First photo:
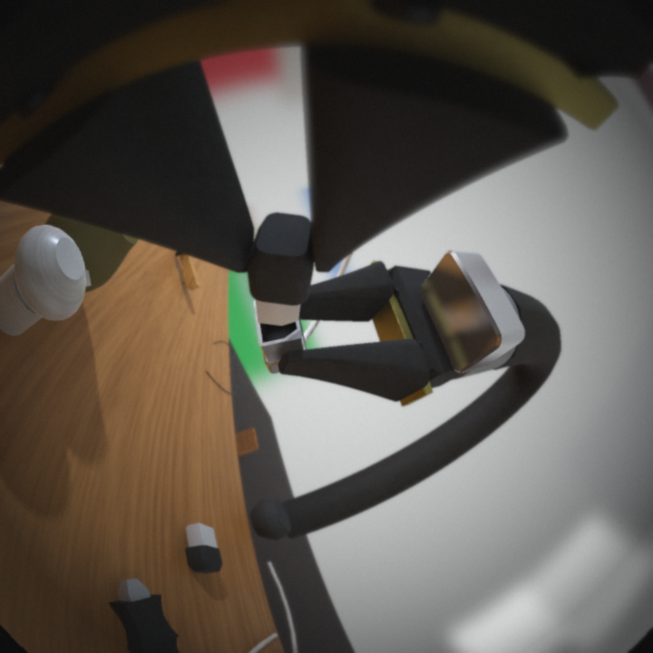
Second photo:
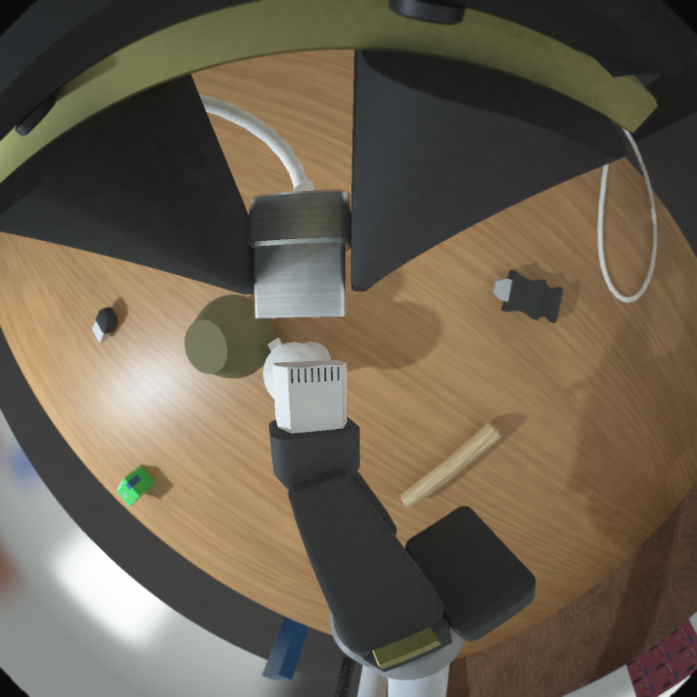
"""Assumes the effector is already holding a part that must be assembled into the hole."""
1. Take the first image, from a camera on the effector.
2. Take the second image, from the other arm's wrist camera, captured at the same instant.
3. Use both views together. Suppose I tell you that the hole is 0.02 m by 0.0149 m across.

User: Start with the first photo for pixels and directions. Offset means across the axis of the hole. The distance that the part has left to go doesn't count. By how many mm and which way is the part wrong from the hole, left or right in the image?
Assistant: 3.2 mm right
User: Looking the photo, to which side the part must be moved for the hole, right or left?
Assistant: Left
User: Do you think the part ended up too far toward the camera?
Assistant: Yes
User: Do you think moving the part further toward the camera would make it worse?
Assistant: Yes
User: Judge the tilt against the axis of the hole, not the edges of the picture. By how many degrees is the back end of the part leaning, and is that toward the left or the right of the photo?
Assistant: 8°, toward the right.
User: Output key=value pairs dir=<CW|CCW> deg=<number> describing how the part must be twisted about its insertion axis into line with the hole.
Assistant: dir=CCW deg=17
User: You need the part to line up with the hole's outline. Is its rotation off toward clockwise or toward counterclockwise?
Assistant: It's off toward clockwise.
